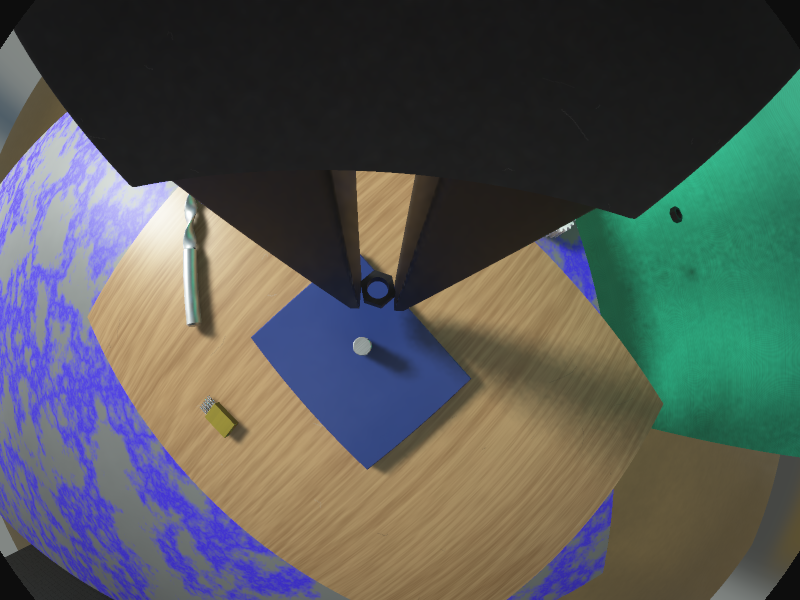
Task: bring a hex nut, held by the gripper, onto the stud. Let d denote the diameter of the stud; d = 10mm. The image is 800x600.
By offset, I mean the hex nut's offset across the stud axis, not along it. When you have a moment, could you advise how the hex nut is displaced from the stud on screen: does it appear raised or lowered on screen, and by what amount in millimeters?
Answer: Raised, 28.4 mm
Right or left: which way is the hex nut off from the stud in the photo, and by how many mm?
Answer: Right, 7.9 mm
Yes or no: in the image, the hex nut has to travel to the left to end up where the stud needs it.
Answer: Yes
